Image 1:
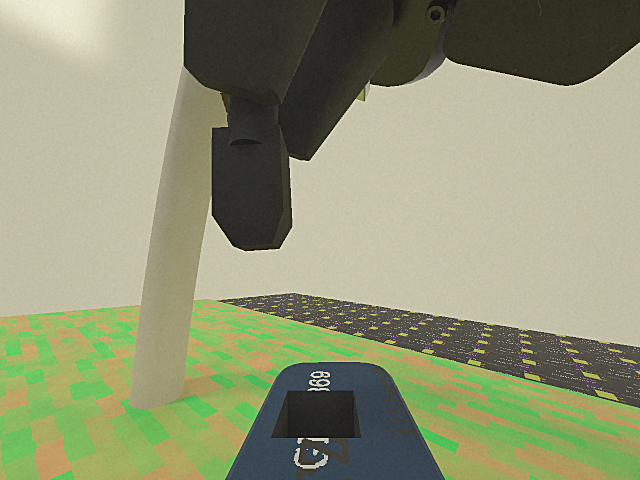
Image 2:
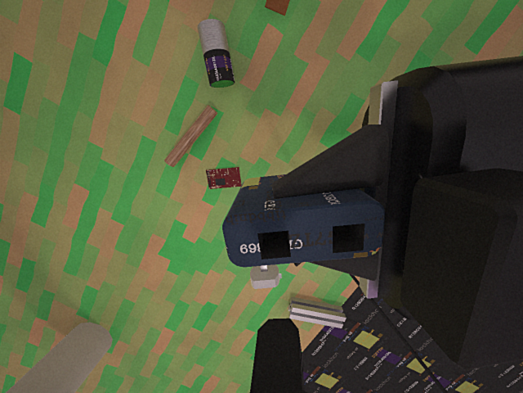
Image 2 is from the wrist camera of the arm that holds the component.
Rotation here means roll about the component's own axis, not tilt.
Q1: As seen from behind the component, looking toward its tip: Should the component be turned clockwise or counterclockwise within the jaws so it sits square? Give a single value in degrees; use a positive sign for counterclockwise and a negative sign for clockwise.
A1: -9
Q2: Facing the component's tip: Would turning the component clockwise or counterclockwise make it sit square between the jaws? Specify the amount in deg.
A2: 9° counterclockwise
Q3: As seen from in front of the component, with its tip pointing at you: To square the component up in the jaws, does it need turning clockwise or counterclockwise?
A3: counterclockwise
